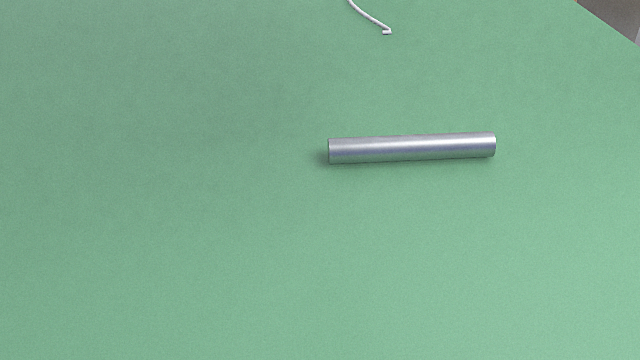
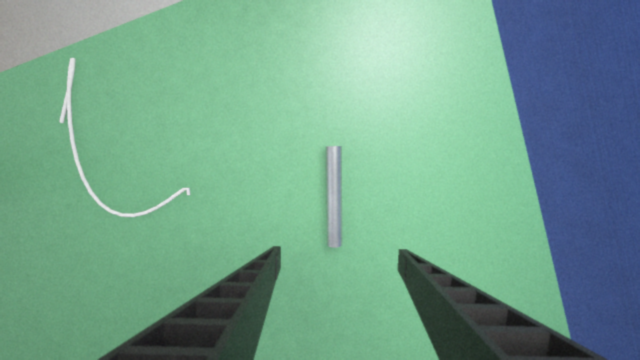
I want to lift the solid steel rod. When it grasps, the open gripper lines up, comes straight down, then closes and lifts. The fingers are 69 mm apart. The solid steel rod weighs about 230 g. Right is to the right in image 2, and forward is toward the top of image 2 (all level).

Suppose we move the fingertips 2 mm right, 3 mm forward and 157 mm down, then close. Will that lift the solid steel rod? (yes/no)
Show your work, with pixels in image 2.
Open fingertips: (303, 196) and (364, 197)
Their height above the table: 4 mm
Way in: clear.
The fingers overlap it by 14 mm from their tips.
Width at the pads: 18 mm
Once gripped, the pads press on it head-on.
Weight: about 230 g
Center of mass: (334, 196), 1 mm horizontally from the middle of where it's gripped
The pads can hold that.
Answer: yes
